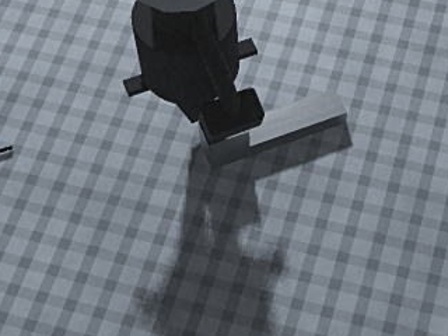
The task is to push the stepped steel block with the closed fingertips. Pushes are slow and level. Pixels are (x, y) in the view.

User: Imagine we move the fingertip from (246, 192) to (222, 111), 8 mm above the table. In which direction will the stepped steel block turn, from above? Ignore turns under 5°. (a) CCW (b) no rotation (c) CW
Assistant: c
